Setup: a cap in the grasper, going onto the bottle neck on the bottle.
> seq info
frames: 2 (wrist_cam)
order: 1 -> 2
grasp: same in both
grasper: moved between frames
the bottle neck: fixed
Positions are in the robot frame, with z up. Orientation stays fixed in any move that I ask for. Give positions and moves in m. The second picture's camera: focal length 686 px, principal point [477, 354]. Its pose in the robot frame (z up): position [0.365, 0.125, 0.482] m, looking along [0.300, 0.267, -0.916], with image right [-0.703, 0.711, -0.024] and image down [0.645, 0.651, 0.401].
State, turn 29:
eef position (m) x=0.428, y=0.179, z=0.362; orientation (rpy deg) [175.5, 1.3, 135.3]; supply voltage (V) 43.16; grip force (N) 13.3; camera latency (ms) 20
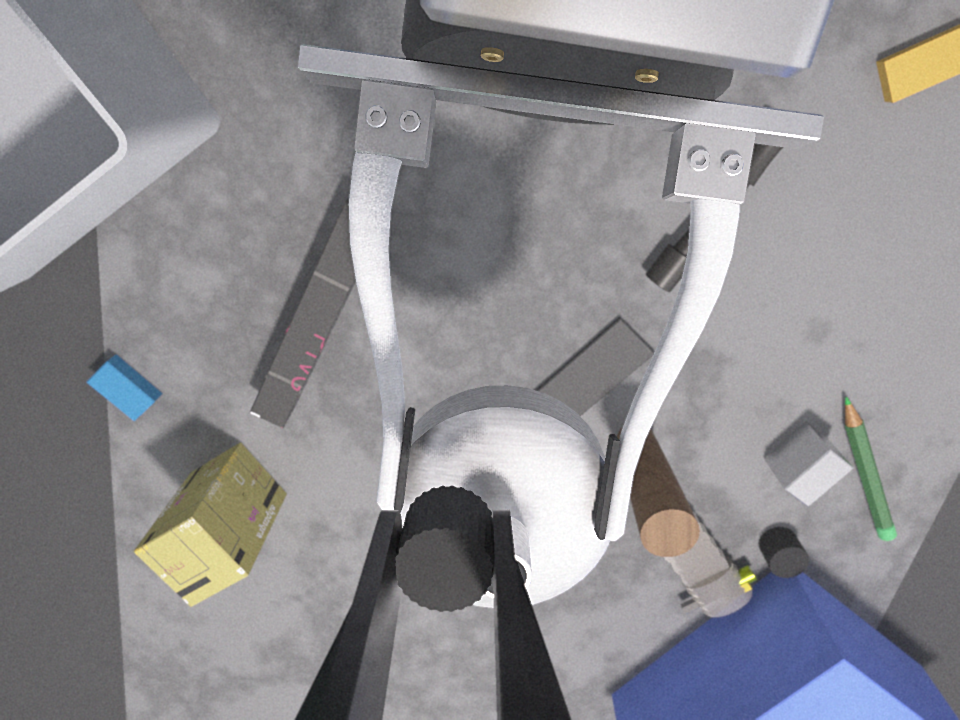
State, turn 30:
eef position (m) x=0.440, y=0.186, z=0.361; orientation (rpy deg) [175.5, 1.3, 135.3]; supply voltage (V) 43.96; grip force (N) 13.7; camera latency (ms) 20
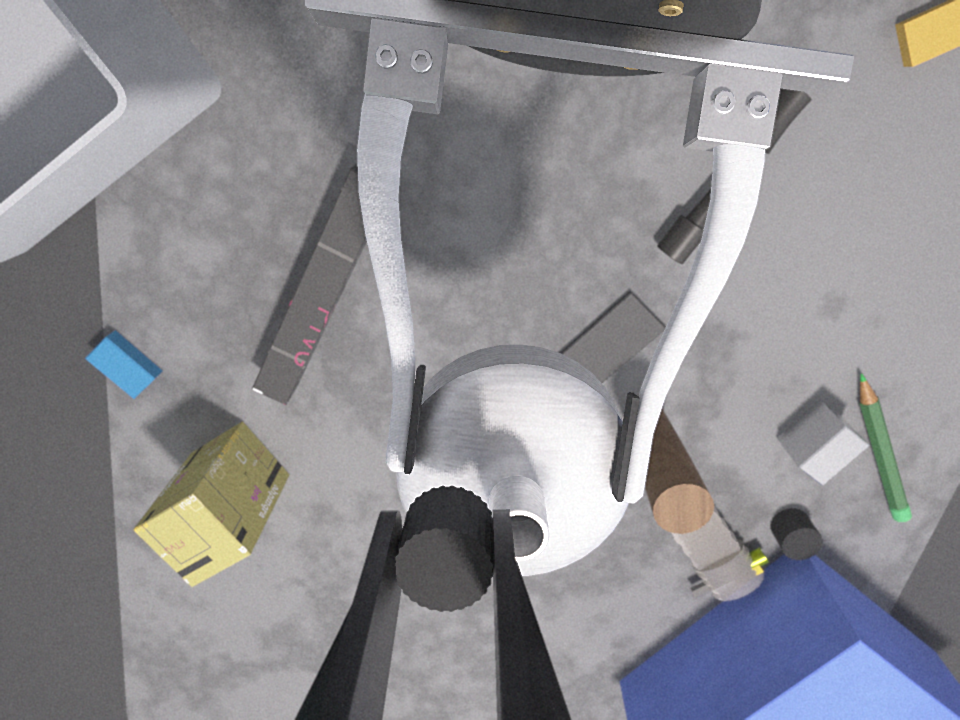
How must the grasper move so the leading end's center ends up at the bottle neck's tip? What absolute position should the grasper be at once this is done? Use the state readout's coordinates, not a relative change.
x=0.431, y=0.199, z=0.361
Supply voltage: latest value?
43.96 V
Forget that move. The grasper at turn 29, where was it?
x=0.428, y=0.179, z=0.362
